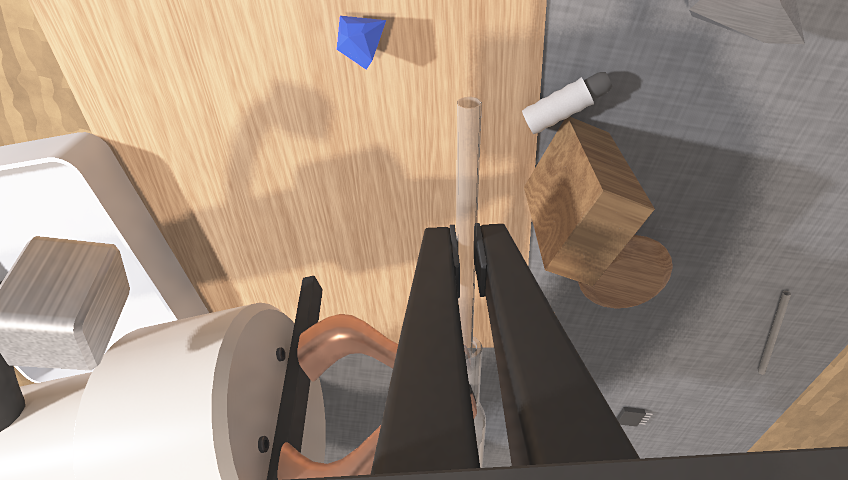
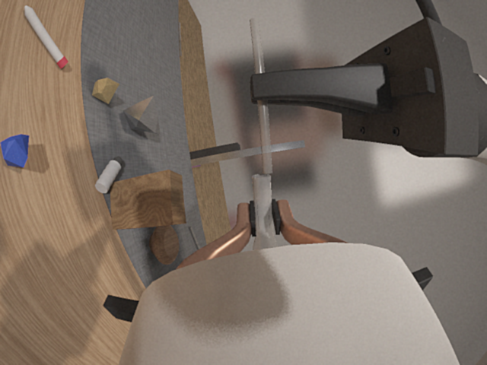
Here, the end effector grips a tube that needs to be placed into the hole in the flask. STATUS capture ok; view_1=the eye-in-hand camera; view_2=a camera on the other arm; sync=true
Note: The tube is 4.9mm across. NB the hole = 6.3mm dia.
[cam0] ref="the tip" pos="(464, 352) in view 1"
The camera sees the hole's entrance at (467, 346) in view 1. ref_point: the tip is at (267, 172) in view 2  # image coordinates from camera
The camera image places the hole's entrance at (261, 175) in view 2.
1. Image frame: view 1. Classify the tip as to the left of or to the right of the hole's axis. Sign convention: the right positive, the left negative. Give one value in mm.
-1
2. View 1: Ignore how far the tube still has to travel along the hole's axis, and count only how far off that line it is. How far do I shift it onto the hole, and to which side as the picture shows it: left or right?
1 mm to the right
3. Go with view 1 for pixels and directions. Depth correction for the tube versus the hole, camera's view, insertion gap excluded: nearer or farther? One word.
farther
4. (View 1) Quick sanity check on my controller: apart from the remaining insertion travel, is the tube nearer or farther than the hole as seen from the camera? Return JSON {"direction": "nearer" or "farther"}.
{"direction": "nearer"}
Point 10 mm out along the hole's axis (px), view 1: (467, 326)
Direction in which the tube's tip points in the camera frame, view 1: [0.04, 0.74, 0.68]
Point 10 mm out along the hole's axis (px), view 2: (259, 156)
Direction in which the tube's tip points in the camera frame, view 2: [0.08, 0.96, 0.26]
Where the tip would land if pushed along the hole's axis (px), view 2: (267, 175)
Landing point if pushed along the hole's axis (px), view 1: (464, 355)
